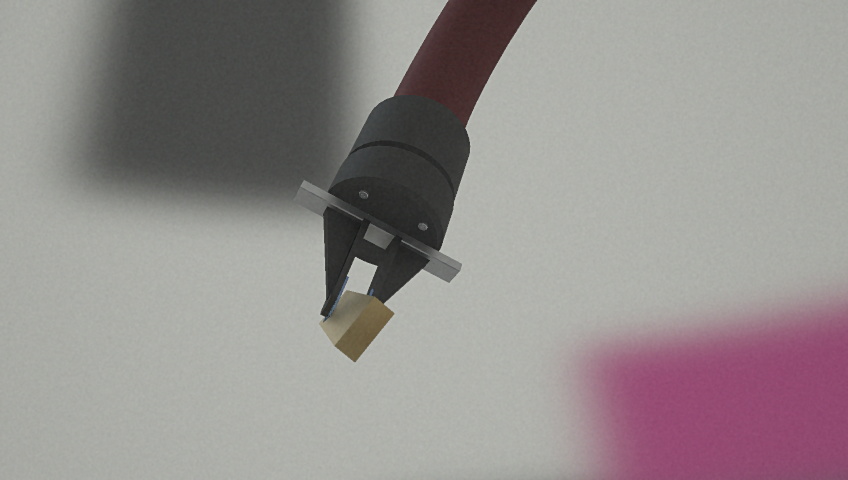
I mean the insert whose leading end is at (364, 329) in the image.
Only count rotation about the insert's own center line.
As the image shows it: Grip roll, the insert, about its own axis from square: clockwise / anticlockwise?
Clockwise
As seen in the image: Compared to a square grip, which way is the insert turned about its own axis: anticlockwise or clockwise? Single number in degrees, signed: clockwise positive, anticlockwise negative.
+13
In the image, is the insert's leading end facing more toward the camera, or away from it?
Toward
